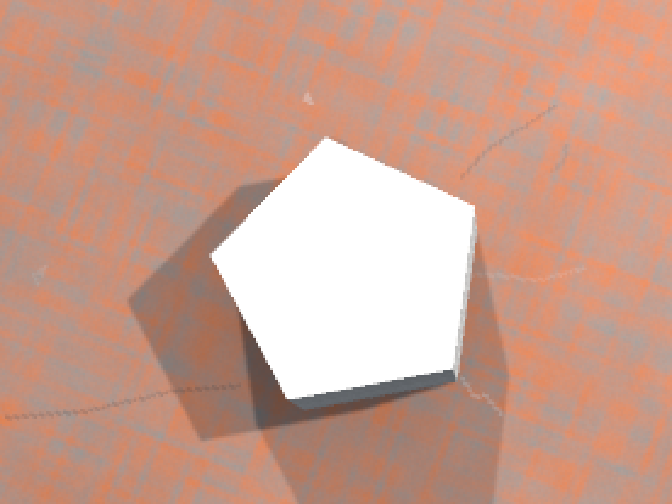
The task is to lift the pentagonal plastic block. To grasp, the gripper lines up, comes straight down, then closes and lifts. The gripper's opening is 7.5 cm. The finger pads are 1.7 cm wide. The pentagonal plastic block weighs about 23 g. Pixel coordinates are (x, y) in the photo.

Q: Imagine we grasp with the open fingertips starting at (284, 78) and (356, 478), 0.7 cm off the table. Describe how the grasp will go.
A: It's held firmly, and lifts cleanly.
